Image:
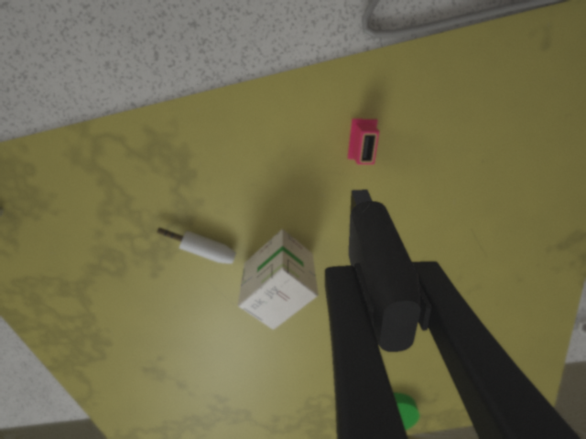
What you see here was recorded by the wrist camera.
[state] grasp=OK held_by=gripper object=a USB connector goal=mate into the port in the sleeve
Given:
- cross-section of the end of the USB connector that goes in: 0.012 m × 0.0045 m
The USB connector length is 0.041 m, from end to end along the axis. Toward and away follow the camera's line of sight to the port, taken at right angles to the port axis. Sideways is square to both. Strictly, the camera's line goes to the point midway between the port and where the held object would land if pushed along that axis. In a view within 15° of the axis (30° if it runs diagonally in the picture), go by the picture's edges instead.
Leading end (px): (358, 208)
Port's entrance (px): (368, 148)
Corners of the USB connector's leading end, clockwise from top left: (351, 189), (367, 188), (365, 226), (349, 226)
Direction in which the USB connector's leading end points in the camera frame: [-0.01, -0.54, 0.84]
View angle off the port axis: 22.1 degrees
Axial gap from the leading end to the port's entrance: 68 mm
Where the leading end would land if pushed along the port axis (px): (329, 138)
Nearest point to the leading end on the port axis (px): (419, 221)
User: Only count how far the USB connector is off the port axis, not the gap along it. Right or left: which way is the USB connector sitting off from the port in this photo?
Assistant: left
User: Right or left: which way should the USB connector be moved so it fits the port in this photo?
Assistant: right
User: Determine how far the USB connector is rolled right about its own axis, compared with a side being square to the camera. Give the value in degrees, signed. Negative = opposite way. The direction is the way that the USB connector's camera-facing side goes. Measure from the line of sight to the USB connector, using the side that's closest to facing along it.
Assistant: 18.9
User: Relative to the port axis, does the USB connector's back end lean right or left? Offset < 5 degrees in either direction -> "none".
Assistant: none
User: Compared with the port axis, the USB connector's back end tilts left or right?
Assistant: Left
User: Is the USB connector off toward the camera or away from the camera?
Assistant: toward the camera
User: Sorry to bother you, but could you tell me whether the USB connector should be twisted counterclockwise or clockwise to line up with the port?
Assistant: Clockwise
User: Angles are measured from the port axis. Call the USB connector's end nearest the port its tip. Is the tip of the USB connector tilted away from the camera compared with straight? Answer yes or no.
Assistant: no
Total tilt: 3.4 degrees
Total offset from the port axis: 19 mm
